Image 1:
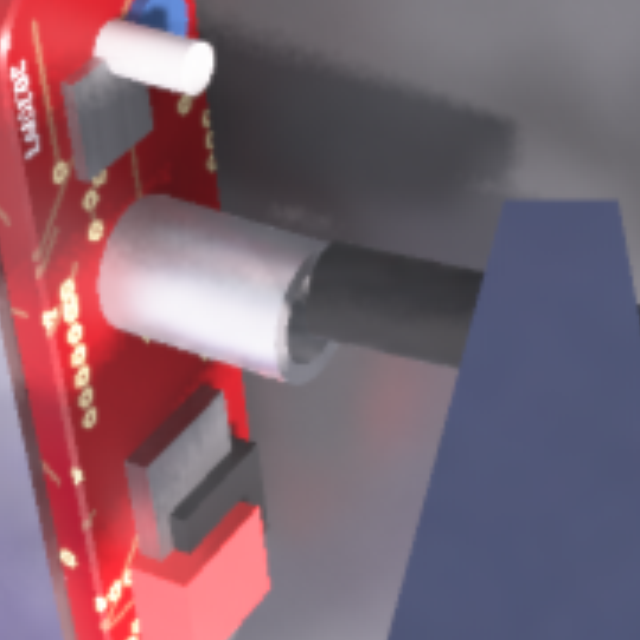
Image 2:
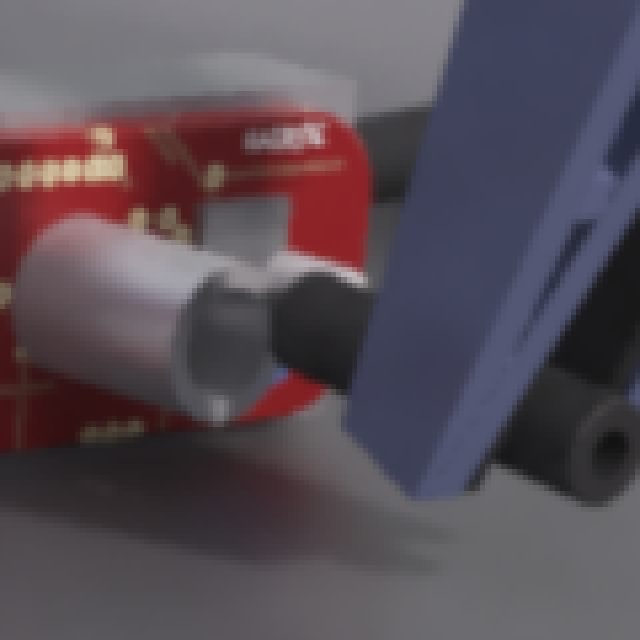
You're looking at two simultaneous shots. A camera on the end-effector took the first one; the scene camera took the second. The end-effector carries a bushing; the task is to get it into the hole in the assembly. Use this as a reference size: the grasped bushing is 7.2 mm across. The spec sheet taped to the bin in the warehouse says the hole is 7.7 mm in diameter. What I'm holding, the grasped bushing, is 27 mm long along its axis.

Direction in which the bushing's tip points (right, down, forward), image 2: [-0.61, -0.30, 0.73]
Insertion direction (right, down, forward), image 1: [-0.90, -0.26, 0.36]
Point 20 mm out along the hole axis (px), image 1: [556, 389]
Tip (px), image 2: [307, 320]
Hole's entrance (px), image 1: [314, 314]
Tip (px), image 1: [328, 289]
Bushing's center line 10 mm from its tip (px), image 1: [456, 317]
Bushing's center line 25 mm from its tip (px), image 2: [583, 442]

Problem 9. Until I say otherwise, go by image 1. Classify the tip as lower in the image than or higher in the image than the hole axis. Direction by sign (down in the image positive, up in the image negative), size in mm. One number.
-2

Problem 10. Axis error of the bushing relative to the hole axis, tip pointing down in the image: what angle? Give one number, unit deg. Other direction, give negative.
4

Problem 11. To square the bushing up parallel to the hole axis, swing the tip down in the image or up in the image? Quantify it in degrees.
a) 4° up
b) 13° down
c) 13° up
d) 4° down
a
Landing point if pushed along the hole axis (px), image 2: [279, 311]

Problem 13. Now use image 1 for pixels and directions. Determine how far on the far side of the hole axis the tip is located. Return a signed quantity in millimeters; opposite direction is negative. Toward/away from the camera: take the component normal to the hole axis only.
-4
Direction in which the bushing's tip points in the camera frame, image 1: [-0.94, -0.20, 0.29]
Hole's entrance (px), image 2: [229, 343]
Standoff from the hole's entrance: 3 mm
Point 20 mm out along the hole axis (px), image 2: [446, 412]
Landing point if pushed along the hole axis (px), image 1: [296, 280]
